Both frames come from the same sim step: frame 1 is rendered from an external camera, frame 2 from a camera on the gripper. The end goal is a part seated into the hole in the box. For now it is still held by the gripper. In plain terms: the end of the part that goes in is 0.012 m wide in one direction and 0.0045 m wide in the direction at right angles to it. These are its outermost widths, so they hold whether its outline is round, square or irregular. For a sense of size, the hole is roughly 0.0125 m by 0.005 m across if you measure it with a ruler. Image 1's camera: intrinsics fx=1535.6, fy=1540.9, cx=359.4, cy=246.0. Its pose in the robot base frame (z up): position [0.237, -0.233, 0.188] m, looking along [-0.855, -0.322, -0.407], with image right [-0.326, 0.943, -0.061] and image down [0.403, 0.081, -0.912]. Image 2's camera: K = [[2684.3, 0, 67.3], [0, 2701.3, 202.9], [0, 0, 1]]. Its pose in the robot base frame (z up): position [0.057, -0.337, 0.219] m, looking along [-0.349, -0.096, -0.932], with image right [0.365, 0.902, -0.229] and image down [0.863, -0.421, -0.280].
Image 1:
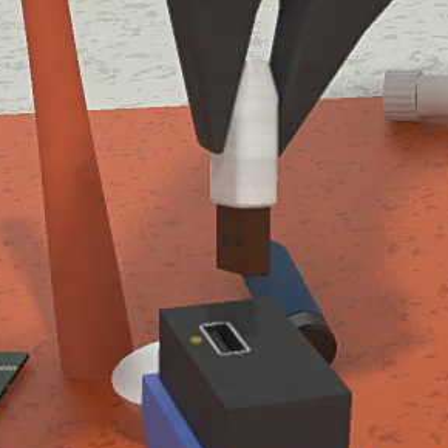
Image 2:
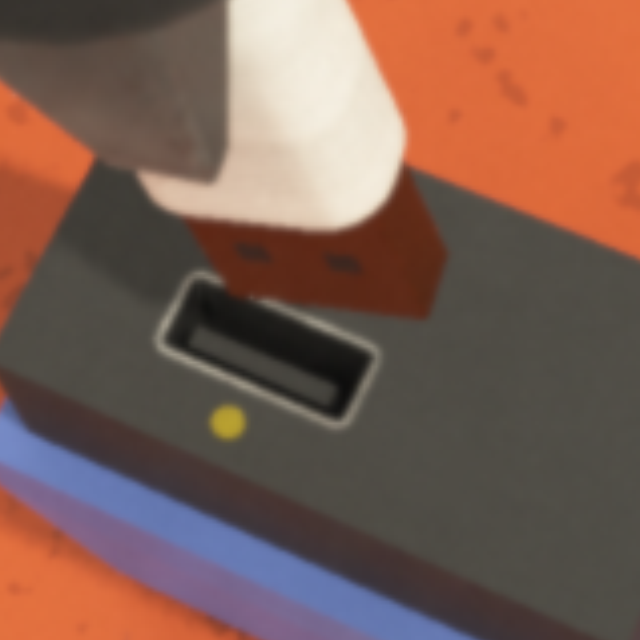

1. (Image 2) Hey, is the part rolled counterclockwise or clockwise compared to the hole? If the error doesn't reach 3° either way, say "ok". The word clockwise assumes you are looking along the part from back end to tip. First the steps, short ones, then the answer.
Across its tip, its midline runs from (240, 263) to (440, 287)
Matched to the hole, that would run from (248, 246) to (433, 305)
So it's rolled about 11° counterclockwise
Answer: Counterclockwise

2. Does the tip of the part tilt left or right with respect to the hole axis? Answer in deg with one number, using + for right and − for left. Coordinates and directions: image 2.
9

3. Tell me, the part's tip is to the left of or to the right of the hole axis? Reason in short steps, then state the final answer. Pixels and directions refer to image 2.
Tip at (338, 274), hole at (267, 348)
Gap along the axis ≈ 15.2 mm
Pushed straight in, it lands at (359, 366)
Its miss has a component of 84.0 px right
Scale that way ≈ 16.42 px/mm
Offset = 84.0 / 16.42 = 5.1 mm
Answer: Right

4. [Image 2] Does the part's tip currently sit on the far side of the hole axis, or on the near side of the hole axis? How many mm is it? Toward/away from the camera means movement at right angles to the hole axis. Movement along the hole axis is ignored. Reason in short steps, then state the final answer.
Image 2: tip at (338, 274), hole at (267, 348)
Image 1: tip at (242, 272), hole at (224, 338)
Let g be the gap along the axis, d the offset away from image 2's camera, and s the offset to the right in image 2
s ≈ 5.1 mm
In image 2 it looks 2.7 mm out along the axis: 0.36 g + 0.93 d - 0.04 s = 2.7
In image 1 it looks 11.7 mm out along the axis: 0.91 g + 0.36 d - 0.22 s = 11.7
Solving: g = 15.2 mm, d = -2.8 mm
Answer: Near side, 2.8 mm

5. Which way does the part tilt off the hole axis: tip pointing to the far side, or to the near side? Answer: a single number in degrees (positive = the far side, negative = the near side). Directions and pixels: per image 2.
-12

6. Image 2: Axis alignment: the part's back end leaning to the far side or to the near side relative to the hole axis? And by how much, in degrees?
Far side, 12°
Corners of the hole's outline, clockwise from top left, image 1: (201, 326), (226, 323), (248, 350), (221, 354)
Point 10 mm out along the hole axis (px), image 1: (225, 287)
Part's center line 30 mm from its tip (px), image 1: (243, 100)
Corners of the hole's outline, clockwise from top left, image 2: (195, 274), (377, 353), (341, 425), (158, 344)
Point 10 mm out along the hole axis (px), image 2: (249, 289)
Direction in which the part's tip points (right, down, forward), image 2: [0.35, 0.52, 0.78]
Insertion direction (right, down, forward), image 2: [0.17, 0.39, 0.91]
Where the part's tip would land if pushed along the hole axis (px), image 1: (240, 350)
